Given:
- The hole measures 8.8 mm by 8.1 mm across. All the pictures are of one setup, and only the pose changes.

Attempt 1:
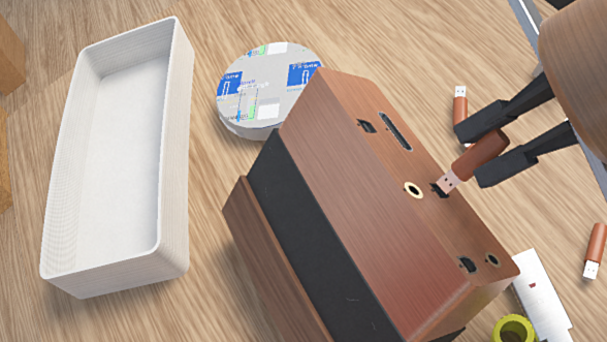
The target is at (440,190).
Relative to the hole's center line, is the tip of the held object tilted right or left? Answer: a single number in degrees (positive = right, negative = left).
-9
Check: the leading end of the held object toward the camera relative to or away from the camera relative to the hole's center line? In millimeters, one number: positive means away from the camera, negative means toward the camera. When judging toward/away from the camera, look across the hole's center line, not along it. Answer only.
-1
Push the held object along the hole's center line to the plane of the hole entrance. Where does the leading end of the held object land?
(438,190)

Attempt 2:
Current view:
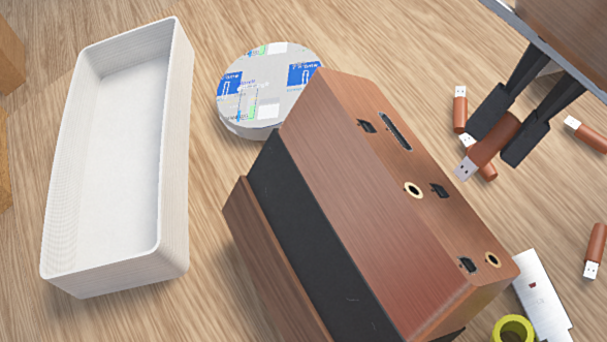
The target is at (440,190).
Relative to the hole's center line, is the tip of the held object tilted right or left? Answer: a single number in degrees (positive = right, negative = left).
-1
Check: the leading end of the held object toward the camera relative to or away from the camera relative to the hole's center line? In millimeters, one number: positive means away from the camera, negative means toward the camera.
6
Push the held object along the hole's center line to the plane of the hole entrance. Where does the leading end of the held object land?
(447,191)

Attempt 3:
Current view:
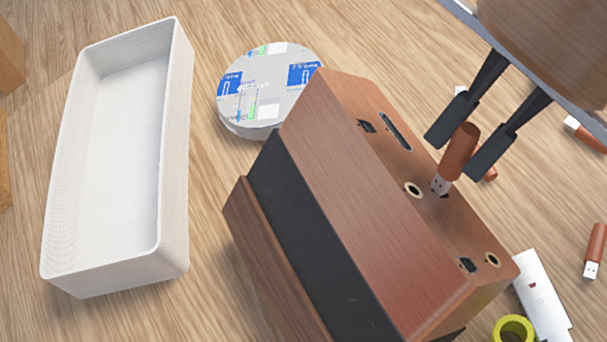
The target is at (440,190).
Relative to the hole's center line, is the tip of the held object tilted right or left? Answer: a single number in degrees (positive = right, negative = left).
10
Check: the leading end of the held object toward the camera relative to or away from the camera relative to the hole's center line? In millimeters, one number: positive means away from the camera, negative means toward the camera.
-2
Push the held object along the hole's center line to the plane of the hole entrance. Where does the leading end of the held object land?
(438,191)

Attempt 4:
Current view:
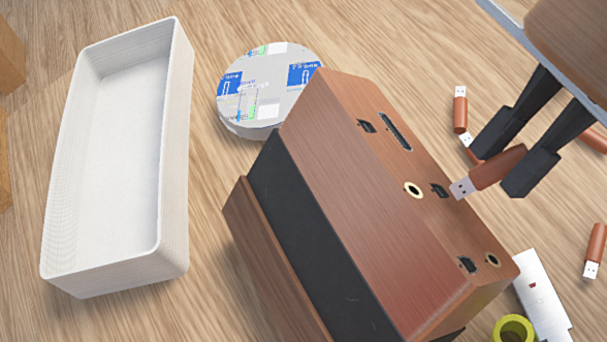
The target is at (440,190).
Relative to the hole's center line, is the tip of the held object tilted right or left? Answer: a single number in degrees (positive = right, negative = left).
-19
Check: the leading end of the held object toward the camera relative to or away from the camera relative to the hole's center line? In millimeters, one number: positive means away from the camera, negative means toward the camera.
-7
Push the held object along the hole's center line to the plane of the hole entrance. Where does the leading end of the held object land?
(445,202)

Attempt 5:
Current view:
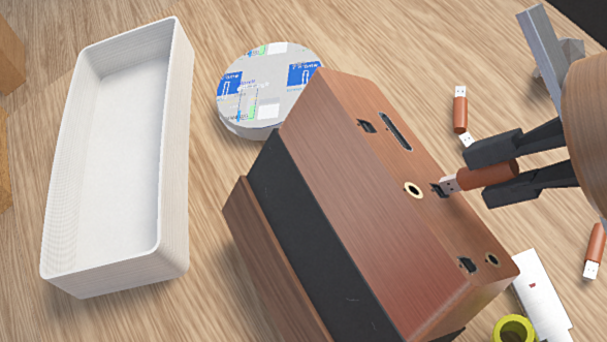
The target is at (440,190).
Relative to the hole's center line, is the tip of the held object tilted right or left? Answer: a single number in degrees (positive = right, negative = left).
-27
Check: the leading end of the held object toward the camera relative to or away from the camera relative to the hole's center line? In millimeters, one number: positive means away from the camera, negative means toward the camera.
3
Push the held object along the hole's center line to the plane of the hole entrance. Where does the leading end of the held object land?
(440,188)

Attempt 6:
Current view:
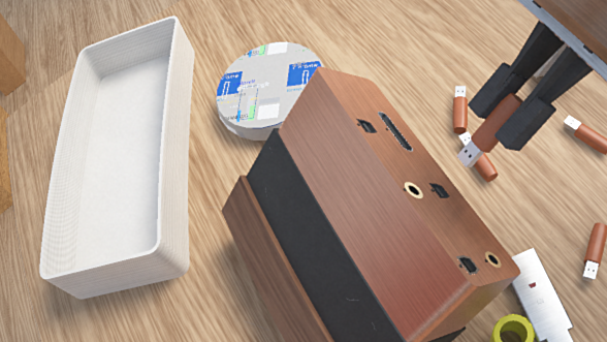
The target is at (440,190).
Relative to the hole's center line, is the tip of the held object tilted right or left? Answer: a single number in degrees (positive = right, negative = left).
0
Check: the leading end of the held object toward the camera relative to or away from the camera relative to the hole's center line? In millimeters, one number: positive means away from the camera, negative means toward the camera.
0
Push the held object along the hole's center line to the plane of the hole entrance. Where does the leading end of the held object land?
(440,190)

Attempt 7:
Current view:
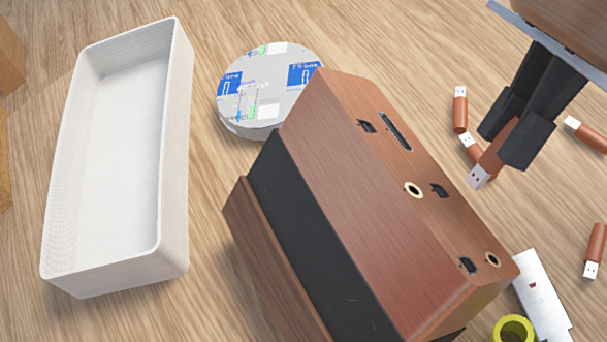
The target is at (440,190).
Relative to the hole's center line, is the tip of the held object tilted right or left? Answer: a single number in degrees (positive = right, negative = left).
2
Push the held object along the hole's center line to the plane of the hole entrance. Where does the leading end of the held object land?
(456,204)

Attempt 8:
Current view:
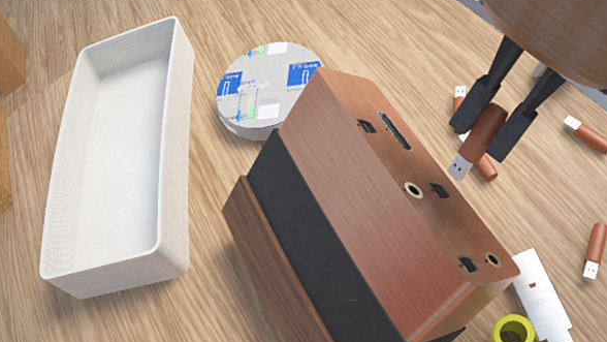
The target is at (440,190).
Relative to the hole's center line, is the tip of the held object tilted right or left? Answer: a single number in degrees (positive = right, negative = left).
7
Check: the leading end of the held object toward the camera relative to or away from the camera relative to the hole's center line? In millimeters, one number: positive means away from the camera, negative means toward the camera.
2
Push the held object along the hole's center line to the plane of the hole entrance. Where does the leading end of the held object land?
(442,190)
